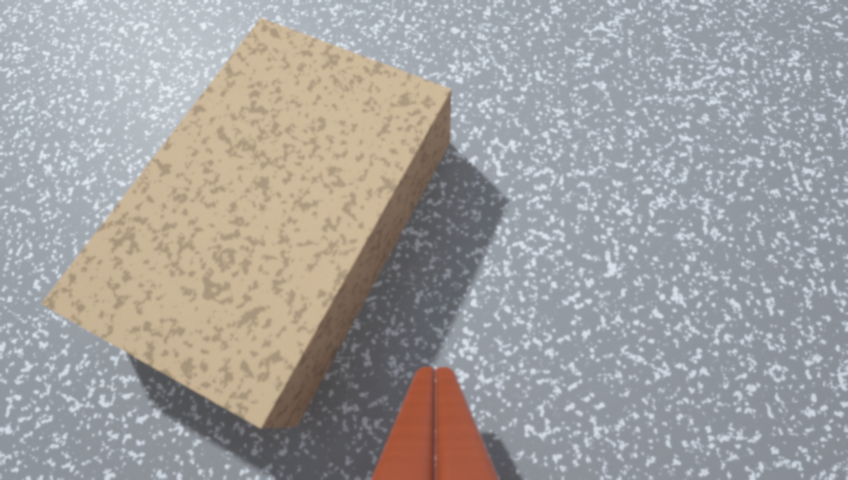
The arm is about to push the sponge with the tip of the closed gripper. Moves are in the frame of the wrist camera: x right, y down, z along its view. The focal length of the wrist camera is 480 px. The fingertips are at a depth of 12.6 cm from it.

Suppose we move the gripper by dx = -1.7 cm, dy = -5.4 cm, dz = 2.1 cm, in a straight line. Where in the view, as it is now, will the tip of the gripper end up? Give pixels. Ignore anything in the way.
(377, 178)

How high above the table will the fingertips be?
1.8 cm

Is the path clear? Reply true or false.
false

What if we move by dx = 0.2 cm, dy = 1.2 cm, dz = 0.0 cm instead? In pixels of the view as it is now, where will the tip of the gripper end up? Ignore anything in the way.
(444, 419)
